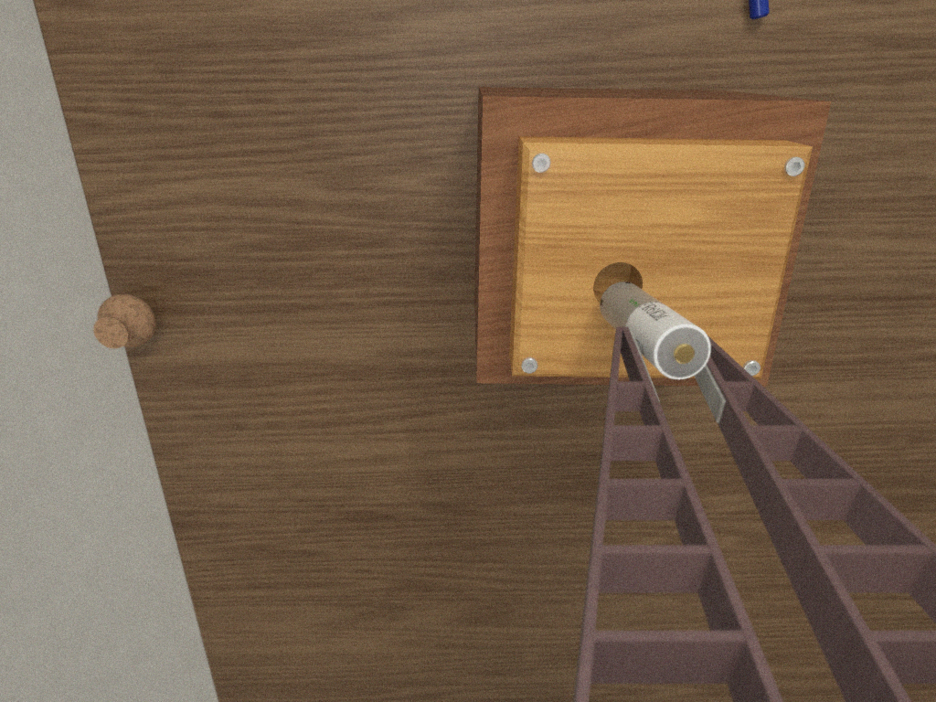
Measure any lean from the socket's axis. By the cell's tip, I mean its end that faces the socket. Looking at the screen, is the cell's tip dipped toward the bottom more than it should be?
Yes
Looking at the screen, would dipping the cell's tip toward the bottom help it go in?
No
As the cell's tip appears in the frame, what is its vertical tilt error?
Tip tilted down
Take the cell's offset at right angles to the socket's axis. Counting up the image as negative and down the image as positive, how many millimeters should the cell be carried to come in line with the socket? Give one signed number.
-3 mm
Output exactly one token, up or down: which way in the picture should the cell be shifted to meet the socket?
up
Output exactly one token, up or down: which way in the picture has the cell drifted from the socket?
down
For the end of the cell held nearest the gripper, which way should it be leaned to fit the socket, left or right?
left
